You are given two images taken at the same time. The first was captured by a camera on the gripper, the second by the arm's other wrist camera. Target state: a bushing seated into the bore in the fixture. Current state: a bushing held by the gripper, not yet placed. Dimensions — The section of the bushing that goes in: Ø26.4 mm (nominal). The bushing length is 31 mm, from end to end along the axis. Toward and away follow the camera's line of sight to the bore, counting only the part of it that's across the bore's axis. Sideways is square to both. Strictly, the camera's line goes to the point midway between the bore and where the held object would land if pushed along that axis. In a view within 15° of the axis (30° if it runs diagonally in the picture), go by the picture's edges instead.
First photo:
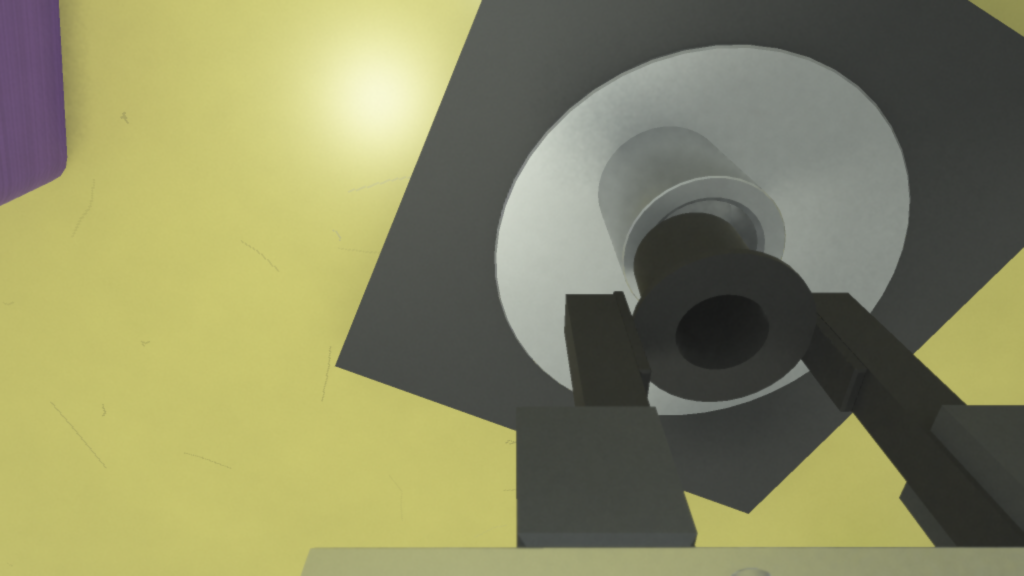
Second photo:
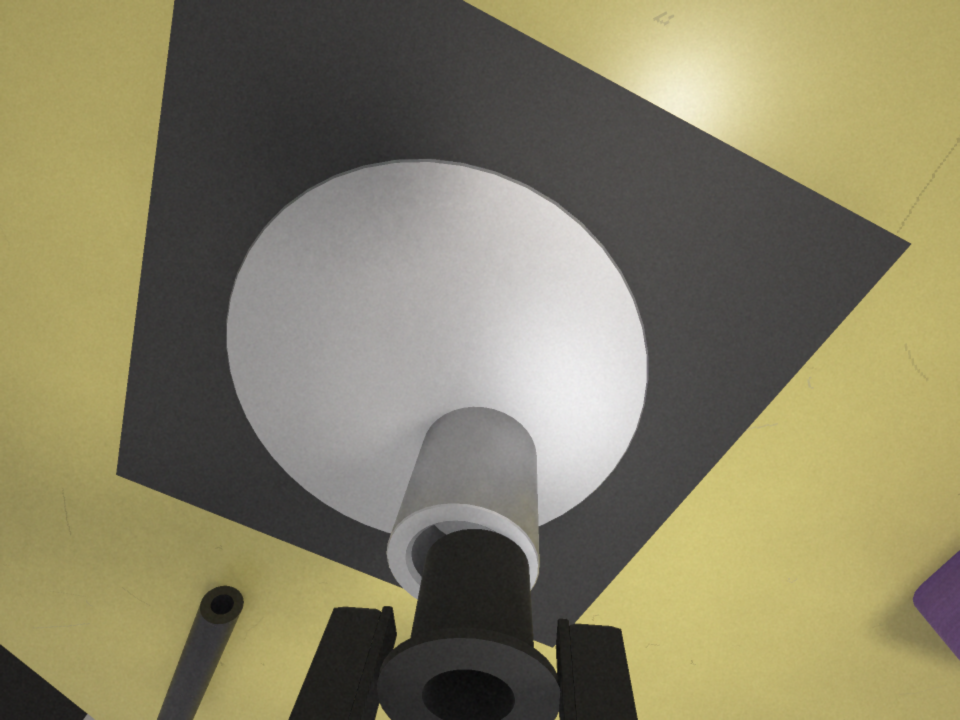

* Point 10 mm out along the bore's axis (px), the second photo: (456, 598)
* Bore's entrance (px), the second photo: (461, 564)
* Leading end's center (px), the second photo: (476, 568)
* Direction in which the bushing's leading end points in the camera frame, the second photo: [0.05, -0.42, 0.91]
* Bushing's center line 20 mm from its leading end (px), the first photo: (708, 305)
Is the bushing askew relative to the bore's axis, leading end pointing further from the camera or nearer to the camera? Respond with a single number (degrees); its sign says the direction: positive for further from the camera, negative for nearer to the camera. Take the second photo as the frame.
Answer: 1
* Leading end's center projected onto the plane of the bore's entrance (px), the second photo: (477, 561)
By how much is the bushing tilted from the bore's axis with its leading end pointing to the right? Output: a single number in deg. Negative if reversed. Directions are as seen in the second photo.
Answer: -3
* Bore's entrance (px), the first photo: (703, 254)
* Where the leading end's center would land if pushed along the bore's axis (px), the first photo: (685, 258)
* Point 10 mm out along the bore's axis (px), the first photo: (715, 273)
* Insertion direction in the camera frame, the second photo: [0.09, -0.43, 0.90]
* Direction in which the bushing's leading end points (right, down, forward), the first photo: [0.05, -0.51, 0.86]
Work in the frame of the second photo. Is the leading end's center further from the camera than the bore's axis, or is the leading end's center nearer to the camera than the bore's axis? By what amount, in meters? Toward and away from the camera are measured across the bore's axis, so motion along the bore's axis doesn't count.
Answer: 0.002 m nearer
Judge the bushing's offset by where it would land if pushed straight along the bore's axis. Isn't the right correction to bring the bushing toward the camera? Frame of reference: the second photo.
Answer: No
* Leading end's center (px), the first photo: (688, 262)
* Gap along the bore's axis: 0.002 m
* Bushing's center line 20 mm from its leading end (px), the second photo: (471, 645)
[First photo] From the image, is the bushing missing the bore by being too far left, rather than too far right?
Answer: Yes
